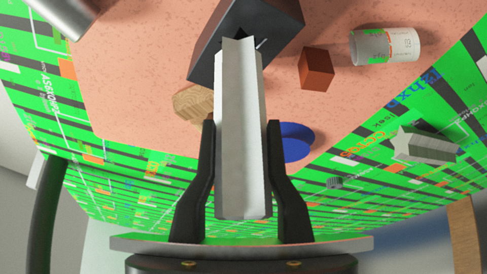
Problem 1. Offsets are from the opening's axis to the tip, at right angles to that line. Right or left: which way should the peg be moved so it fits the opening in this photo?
right

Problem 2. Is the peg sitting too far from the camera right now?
No

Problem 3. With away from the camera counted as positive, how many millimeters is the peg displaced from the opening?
-6.2 mm

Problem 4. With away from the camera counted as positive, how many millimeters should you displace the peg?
6.2 mm

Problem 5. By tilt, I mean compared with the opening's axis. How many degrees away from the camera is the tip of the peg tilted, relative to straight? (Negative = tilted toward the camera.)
-10°

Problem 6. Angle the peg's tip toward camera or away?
away

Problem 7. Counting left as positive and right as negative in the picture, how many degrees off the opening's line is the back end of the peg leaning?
-5°

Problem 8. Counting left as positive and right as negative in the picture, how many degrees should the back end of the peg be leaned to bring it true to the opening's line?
5°

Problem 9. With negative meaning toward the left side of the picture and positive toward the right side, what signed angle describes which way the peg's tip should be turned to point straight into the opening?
+5°
